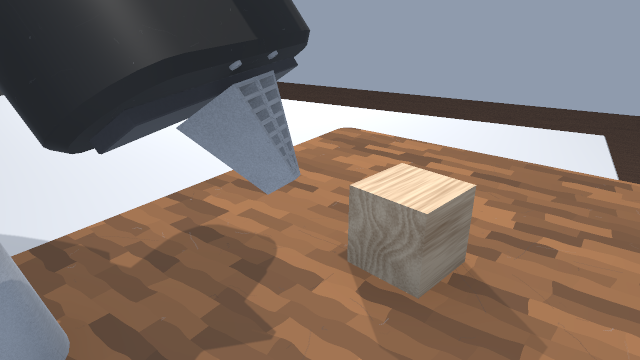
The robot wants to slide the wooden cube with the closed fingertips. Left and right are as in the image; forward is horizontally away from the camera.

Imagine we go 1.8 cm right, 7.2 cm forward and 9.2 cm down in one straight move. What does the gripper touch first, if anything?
The table
